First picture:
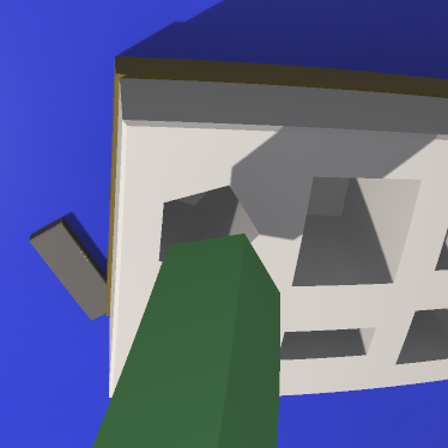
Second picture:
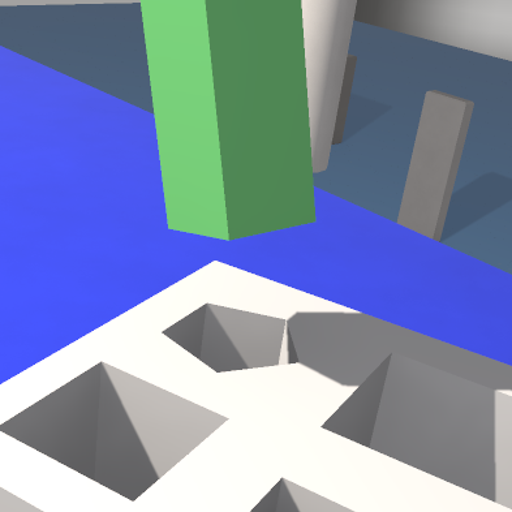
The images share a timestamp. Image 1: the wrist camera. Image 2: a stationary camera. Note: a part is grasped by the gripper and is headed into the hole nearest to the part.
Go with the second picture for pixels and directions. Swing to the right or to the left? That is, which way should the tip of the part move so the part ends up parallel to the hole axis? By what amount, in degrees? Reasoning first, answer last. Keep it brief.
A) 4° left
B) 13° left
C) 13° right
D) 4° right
Tip at (244, 219)
30 mm back along its center line: (232, 79)
If it were straight, that would be at (263, 82)
The difference has a component of 32.2 px to the left
At about 4.86 px/mm, that's 32.2 / 4.86 = 6.6 mm
Its tail end leans asin(6.6 / 30) = 13° that way, so its tip points to the right
So: B
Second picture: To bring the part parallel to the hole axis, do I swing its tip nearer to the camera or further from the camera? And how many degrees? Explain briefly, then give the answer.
If it were straight, the part would be seen about 69° from end-on
It's seen about 76° from end-on
Its tail end leans 76 - 69 = 7° further from the camera, so its tip points nearer to the camera
So: 7° further
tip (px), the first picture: (216, 285)
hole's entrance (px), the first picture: (205, 233)
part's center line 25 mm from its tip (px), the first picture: (206, 343)
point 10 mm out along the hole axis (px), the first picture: (211, 249)
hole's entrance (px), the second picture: (234, 336)
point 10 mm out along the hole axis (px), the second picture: (239, 298)
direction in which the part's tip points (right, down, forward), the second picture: [0.11, 0.94, 0.32]
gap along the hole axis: 29.2 mm
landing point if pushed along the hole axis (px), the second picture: (229, 334)
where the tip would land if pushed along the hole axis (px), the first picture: (201, 232)
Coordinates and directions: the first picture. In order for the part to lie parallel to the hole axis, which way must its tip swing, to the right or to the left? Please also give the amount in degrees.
13° left
